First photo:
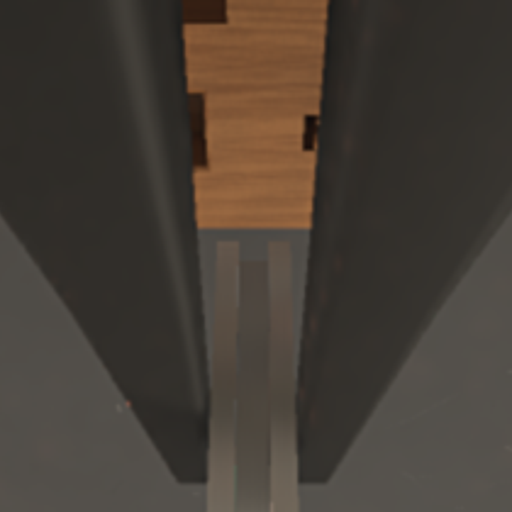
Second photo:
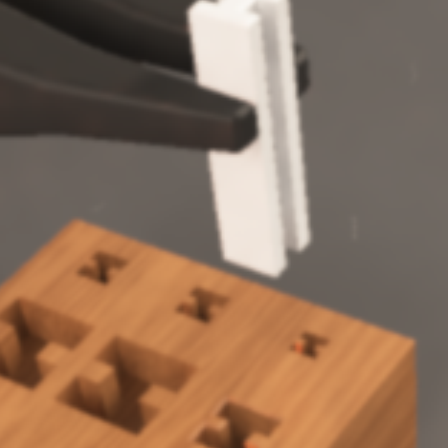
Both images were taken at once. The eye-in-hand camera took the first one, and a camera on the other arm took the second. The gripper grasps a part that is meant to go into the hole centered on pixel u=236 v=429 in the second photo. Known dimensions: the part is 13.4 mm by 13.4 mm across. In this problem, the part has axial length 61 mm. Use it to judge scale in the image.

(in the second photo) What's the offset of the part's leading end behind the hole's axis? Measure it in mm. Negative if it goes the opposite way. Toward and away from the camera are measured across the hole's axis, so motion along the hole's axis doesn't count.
13
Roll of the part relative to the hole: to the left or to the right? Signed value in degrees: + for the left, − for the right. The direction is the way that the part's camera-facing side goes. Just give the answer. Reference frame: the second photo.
0
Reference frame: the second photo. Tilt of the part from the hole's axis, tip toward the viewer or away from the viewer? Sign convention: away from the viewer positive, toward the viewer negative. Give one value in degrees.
0
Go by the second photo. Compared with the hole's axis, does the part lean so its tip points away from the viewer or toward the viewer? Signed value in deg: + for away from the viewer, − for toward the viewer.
0
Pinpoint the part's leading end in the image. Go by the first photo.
(253, 270)
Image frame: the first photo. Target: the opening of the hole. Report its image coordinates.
(171, 134)
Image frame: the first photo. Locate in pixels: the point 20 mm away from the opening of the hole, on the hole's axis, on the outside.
(165, 194)
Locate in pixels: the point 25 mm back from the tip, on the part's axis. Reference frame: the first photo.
(253, 370)
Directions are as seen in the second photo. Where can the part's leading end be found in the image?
(267, 252)
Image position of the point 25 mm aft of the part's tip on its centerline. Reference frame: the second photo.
(256, 158)
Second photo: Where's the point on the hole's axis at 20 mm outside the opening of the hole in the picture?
(226, 368)
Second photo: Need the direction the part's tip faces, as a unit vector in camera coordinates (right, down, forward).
[0.10, 0.66, 0.75]
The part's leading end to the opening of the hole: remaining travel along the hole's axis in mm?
41 mm
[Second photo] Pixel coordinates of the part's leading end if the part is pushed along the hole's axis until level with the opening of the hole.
(282, 382)
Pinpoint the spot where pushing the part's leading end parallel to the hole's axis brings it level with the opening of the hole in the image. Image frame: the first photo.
(254, 139)
